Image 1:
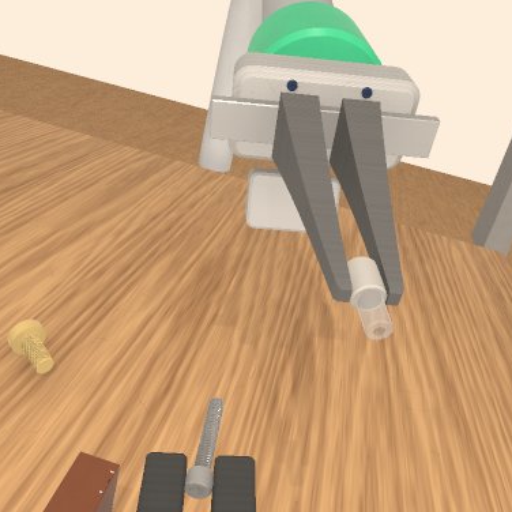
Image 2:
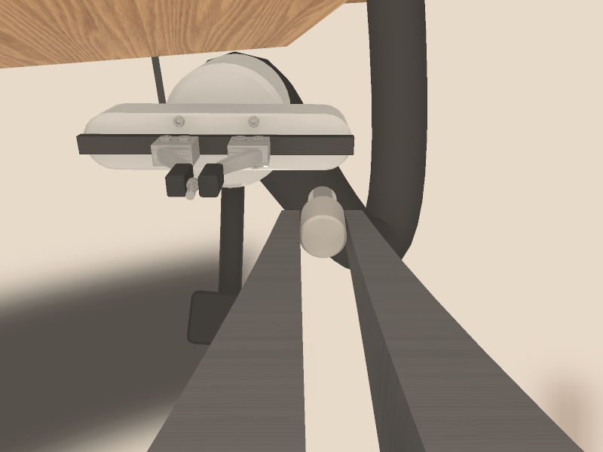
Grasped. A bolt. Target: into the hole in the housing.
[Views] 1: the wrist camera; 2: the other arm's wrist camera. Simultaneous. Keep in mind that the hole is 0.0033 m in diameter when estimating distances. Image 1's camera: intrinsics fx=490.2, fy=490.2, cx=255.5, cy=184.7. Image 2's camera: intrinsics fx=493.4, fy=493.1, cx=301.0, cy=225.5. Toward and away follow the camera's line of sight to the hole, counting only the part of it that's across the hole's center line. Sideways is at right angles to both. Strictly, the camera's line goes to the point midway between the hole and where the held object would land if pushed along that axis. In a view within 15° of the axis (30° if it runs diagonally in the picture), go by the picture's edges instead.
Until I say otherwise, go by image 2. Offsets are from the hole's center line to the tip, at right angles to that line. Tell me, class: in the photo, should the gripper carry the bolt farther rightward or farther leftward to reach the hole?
It should carry it farther rightward.
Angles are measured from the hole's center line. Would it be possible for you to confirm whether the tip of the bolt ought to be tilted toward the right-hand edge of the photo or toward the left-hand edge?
It ought to be tilted toward the left-hand edge.
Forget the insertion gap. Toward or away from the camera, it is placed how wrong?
Too far away from the camera
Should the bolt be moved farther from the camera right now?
No
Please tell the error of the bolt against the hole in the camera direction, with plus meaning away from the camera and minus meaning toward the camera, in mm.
+24.7 mm
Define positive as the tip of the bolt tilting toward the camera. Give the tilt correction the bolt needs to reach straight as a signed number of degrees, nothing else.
-8.7
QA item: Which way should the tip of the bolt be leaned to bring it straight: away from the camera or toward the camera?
The tip should be leaned 8.7° away from the camera.
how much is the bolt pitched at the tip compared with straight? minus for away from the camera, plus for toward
+8.7°
